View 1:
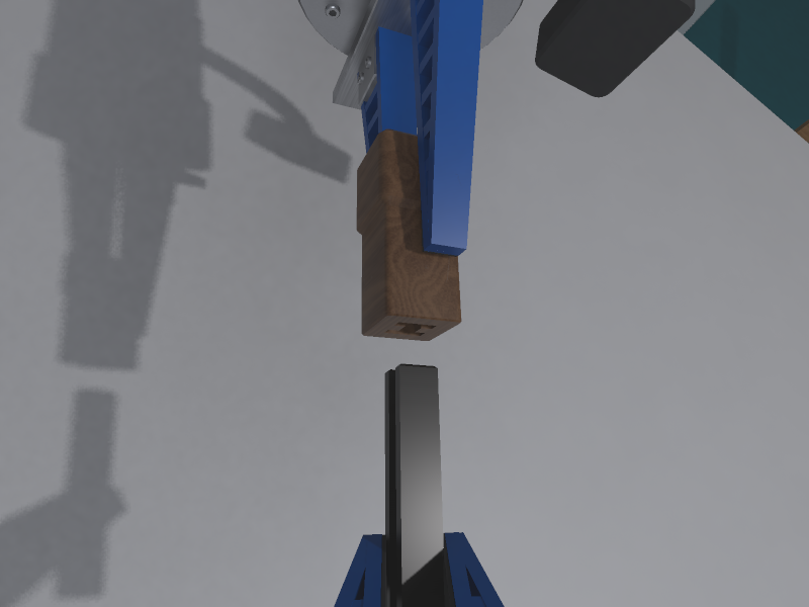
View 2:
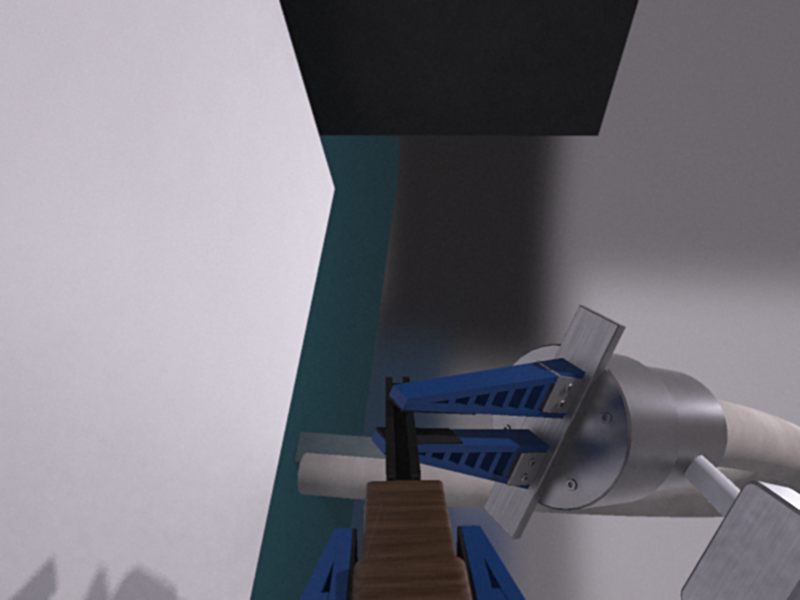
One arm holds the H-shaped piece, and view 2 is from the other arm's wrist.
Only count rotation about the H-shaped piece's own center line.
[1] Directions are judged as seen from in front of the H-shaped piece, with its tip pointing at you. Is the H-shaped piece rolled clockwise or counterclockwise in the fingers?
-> Counterclockwise
